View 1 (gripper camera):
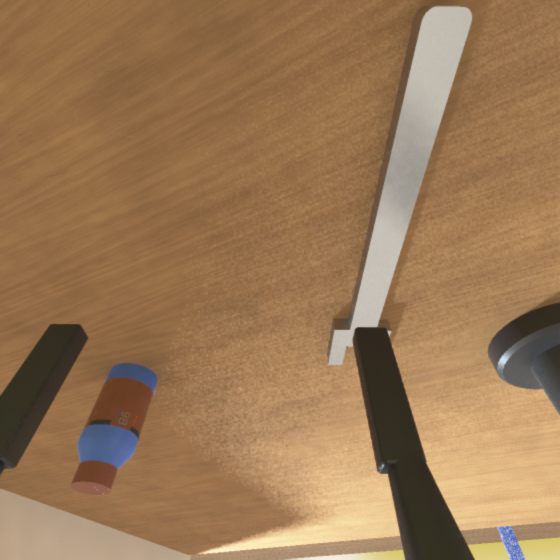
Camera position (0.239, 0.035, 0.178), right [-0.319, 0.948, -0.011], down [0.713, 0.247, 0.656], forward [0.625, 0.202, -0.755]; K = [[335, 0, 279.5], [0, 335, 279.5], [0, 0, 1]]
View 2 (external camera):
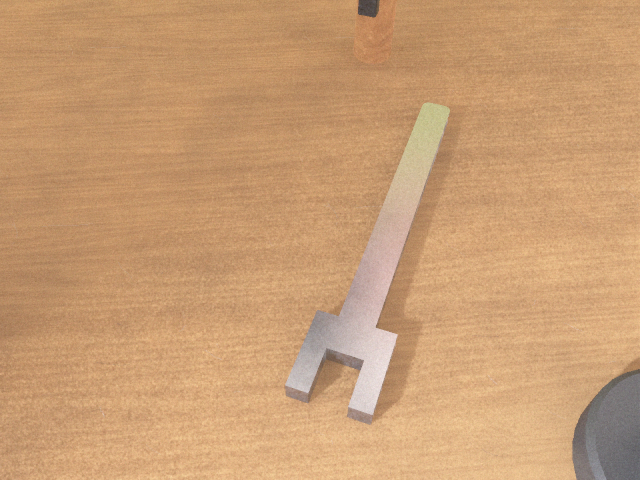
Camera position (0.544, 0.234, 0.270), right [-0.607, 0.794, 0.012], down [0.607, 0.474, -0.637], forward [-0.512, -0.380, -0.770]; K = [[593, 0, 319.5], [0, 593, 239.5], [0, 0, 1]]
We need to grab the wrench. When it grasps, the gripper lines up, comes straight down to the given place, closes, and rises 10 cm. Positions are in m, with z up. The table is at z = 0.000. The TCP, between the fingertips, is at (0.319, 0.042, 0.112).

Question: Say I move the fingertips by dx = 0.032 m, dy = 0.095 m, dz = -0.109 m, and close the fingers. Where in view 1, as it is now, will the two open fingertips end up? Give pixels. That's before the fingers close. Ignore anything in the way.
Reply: (312, 265) and (434, 266)

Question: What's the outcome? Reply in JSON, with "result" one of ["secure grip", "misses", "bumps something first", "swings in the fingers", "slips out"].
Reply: {"result": "secure grip"}
